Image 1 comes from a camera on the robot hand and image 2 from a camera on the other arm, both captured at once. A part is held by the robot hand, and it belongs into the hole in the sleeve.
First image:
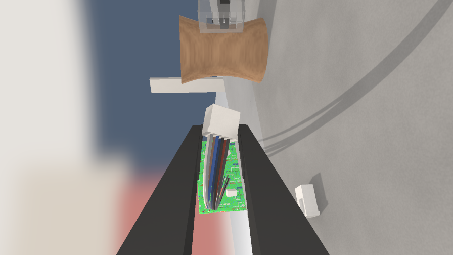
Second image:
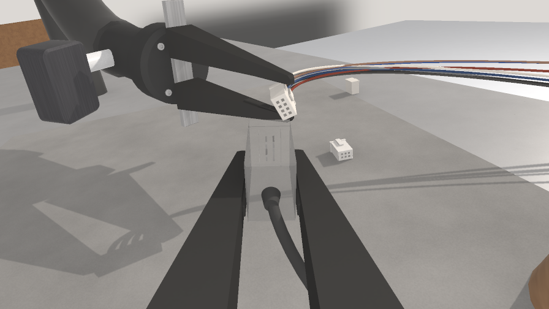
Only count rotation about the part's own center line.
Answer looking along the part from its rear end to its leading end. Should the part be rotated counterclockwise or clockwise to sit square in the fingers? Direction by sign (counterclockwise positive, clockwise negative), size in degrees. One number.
27
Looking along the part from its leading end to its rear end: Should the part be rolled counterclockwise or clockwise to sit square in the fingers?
Clockwise
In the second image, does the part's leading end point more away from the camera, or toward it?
Toward
